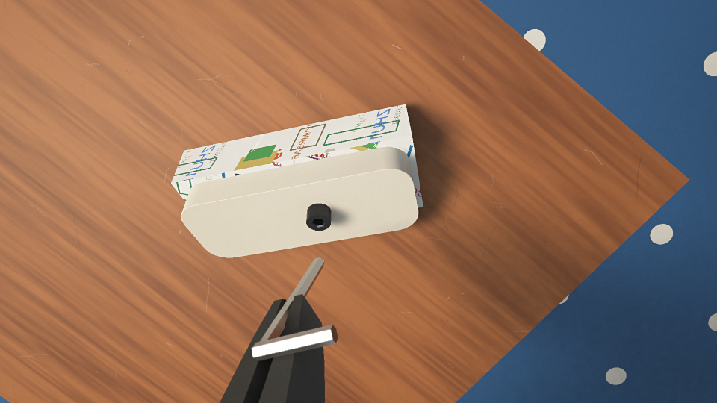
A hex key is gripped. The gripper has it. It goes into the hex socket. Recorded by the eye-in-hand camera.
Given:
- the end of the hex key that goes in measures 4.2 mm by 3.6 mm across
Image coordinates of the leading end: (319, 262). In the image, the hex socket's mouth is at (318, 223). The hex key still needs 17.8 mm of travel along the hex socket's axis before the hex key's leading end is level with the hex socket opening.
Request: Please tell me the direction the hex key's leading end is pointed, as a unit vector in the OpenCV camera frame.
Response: [0.16, -0.26, 0.95]
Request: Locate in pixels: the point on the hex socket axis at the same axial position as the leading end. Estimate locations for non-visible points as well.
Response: (317, 261)
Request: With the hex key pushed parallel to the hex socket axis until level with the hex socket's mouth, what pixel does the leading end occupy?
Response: (320, 223)
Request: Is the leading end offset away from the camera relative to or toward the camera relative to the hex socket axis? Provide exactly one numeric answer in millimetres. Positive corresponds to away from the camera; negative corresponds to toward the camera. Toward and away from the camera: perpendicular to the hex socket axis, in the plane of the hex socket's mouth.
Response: 0.5
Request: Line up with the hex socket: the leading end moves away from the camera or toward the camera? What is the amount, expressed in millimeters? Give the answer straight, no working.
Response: Toward, 0.5 mm
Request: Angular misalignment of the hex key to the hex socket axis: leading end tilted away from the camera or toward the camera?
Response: Away
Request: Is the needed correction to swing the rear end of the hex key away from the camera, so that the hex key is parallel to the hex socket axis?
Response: Yes
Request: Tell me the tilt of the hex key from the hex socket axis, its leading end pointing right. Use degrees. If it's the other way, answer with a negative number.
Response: 14
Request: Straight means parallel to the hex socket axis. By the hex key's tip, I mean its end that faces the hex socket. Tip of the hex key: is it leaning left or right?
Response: Right.
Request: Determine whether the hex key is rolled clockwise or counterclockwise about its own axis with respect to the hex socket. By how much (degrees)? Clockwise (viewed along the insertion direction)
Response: Can't tell exactly from this view: somewhere between 19 degrees clockwise and 15 degrees counterclockwise. A closer look or another angle would help.
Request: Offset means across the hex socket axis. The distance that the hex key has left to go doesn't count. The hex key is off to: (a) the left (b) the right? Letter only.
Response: b
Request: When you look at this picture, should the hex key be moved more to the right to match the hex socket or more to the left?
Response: left
